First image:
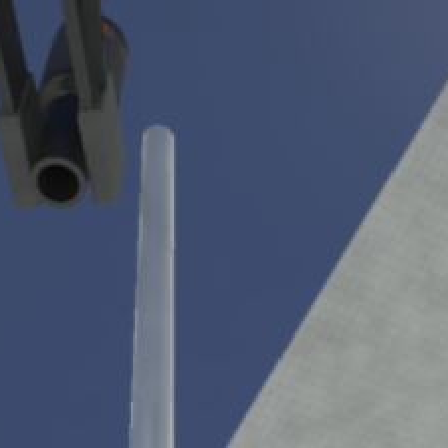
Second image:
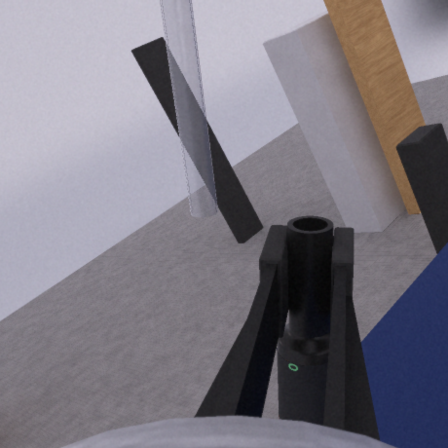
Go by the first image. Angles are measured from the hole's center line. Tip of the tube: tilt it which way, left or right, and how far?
3° to the right

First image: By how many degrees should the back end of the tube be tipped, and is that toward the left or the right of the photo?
3°, toward the left.

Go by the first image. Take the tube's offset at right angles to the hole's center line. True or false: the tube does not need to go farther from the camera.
False

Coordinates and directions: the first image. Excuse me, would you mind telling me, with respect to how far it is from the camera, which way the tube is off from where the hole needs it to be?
Too near the camera

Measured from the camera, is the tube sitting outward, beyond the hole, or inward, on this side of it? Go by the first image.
Inward

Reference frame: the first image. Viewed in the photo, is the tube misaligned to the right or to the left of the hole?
Right

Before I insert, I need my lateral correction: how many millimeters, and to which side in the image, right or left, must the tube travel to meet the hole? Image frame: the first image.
18.4 mm, left

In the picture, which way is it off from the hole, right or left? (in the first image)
right
